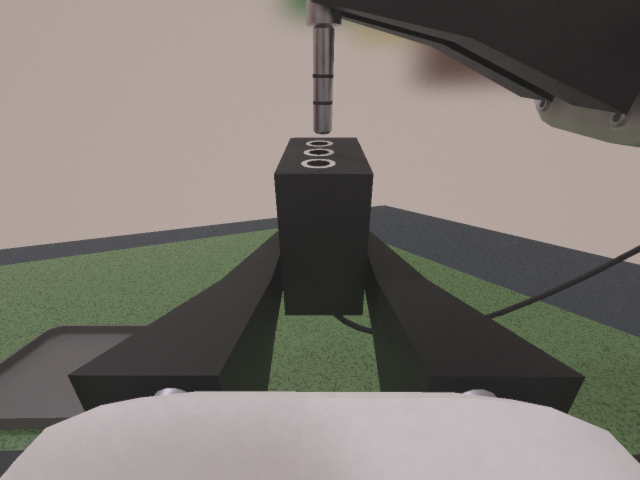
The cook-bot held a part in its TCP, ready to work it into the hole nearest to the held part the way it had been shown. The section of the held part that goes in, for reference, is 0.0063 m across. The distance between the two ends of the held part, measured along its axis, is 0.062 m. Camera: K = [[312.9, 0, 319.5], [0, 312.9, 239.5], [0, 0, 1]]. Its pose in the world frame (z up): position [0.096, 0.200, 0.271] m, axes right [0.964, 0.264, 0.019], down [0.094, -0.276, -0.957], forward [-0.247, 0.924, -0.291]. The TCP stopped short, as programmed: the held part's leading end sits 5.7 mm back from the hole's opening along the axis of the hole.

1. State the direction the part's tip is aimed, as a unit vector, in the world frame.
[-0.05, 0.21, -0.98]
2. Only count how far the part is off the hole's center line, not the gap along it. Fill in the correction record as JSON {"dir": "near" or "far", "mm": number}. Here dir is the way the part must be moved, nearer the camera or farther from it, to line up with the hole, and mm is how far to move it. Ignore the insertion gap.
{"dir": "near", "mm": 2.9}
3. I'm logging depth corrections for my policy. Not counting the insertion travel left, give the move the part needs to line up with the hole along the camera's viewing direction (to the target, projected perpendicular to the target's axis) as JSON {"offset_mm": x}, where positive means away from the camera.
{"offset_mm": -2.9}
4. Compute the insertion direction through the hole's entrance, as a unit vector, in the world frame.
[-0.03, 0.21, -0.98]
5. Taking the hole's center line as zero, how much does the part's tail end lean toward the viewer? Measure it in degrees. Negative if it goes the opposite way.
0
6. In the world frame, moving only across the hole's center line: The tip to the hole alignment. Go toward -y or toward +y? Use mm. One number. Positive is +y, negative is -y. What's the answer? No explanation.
-3.1
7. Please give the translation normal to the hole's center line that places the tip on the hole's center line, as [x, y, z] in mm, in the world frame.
[-0.4, -3.1, -0.6]
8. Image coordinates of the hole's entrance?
x=319, y=152
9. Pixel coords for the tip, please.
x=322, y=133
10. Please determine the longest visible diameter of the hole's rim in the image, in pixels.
21 px
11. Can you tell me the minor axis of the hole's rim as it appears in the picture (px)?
5 px
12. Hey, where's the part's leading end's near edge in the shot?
x=322, y=134
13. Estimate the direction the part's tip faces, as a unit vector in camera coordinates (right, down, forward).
[-0.01, 0.87, 0.49]
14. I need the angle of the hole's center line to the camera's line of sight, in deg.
77°
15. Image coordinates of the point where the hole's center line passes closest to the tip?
x=318, y=134
